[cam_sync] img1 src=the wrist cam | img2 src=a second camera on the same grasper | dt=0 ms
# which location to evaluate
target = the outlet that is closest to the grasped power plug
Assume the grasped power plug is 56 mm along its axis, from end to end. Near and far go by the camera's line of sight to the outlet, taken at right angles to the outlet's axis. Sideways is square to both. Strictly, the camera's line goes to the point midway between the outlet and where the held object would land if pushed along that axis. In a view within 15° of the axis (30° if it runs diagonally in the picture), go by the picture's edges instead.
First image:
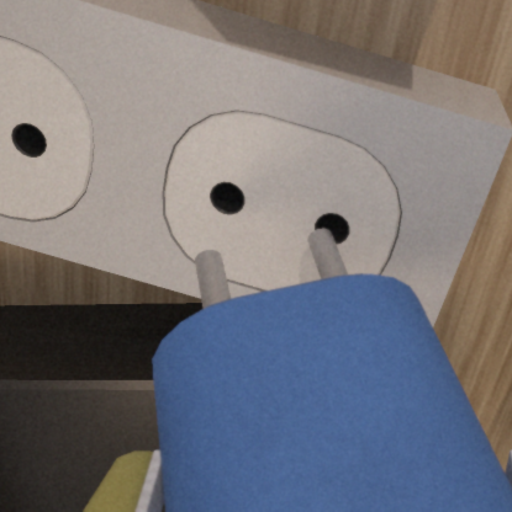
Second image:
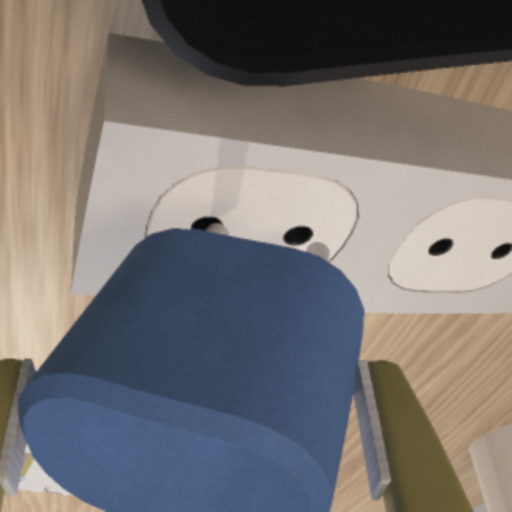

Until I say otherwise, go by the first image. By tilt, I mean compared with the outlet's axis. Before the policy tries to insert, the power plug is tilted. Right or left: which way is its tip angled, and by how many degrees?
Left, 29 degrees

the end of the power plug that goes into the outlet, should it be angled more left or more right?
right

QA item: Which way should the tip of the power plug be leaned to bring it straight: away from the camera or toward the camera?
The tip should be leaned 7° away from the camera.

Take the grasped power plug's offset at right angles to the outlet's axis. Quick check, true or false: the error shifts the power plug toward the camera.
False

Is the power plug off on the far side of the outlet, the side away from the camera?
Yes

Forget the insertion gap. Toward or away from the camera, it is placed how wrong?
Too far away from the camera

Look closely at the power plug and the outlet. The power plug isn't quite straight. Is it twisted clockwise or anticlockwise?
anticlockwise

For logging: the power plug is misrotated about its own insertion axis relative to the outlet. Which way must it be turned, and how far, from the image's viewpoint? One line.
clockwise 15 degrees

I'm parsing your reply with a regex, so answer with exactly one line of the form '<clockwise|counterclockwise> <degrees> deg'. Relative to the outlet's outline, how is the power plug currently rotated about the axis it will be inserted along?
counterclockwise 15 deg
